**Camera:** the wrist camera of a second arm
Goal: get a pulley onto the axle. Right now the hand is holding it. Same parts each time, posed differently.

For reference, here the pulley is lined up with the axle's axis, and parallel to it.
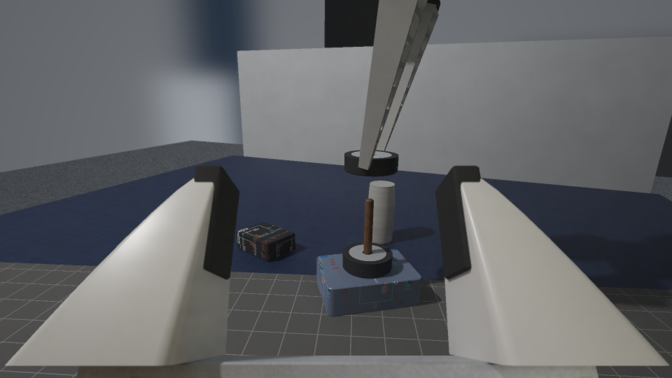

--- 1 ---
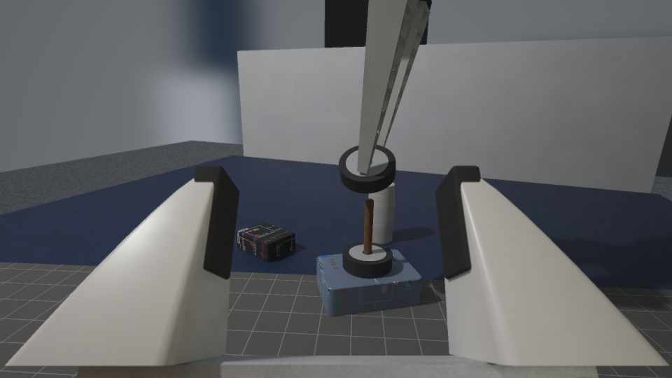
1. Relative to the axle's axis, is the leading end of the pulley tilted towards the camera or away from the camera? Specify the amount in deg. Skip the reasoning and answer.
30° away

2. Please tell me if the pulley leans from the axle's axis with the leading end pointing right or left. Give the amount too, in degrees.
4° right

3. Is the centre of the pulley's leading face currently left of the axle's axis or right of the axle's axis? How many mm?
2 mm left

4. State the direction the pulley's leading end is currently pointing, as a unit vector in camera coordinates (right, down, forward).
[0.12, 0.69, 0.71]

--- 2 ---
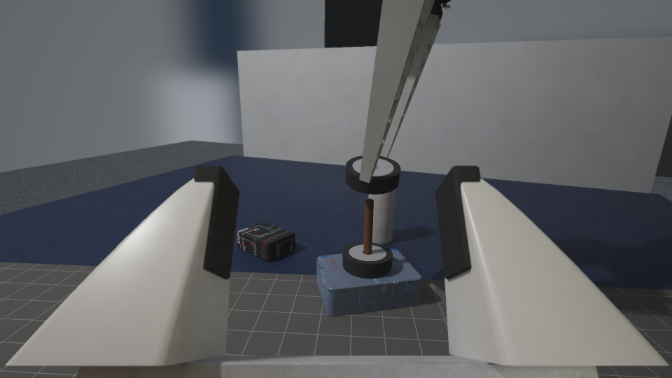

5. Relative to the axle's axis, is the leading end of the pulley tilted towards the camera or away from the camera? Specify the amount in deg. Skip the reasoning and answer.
14° away

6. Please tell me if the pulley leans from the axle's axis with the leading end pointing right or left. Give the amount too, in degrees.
2° left

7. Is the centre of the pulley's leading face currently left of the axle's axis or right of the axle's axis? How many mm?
1 mm right

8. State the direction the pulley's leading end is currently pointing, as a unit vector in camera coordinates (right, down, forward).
[-0.02, 0.86, 0.51]

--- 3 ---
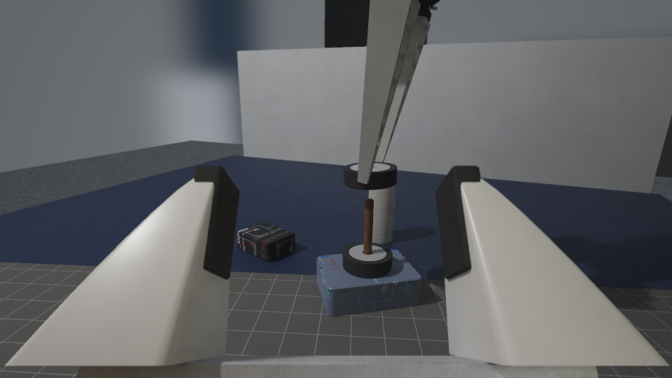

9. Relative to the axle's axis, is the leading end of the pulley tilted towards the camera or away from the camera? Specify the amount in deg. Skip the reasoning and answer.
0°

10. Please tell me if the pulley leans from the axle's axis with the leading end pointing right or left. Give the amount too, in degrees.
3° right

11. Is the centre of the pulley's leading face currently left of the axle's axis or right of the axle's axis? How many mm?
0 mm

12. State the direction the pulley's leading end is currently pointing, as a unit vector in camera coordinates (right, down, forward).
[0.04, 0.96, 0.28]

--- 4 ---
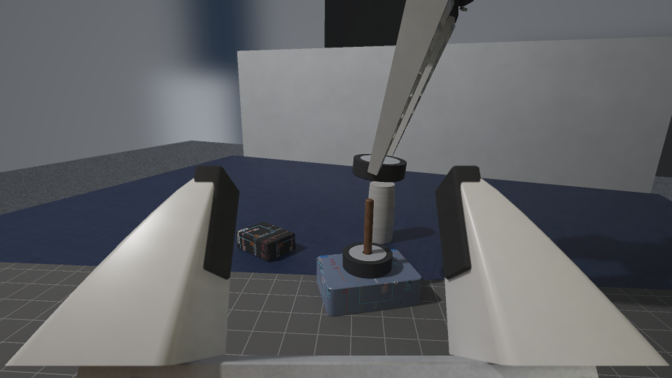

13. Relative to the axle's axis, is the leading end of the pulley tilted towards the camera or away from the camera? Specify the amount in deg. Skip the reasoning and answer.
1° away

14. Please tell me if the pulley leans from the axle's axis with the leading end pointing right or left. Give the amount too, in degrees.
4° left

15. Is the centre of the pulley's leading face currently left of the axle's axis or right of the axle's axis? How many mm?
5 mm right

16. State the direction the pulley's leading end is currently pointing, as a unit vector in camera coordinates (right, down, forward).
[-0.08, 0.95, 0.30]

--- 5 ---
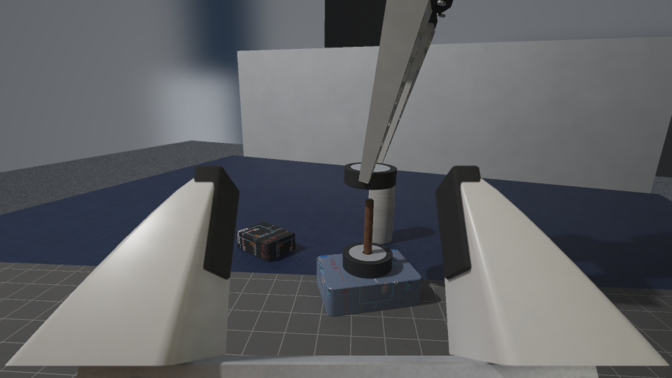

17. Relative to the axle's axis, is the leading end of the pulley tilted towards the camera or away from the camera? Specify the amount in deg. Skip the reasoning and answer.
0°

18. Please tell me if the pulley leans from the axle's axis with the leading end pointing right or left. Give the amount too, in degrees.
1° left

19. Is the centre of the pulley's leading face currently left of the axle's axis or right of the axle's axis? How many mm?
0 mm

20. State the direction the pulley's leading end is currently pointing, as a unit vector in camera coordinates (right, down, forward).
[-0.02, 0.96, 0.28]

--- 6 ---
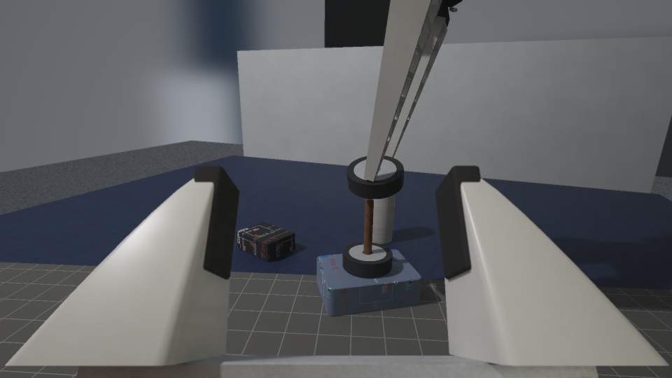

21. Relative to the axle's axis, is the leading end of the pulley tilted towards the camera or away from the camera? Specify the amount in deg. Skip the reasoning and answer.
19° away

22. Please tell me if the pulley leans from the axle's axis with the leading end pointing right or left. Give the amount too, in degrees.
4° right

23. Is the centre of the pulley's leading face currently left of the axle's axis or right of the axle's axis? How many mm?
4 mm right

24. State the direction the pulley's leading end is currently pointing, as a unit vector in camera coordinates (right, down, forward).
[0.10, 0.82, 0.57]

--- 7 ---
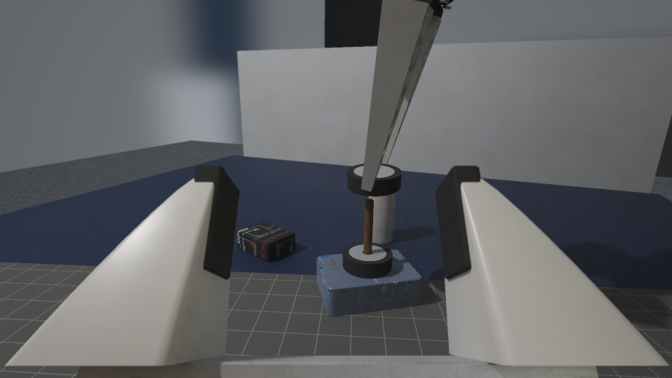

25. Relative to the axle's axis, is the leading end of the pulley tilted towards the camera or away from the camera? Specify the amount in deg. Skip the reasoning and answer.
6° away

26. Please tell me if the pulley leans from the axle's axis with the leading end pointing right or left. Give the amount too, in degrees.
1° right

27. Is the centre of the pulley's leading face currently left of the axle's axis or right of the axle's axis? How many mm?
3 mm right

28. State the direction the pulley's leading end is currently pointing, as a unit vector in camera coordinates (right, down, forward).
[0.02, 0.93, 0.37]
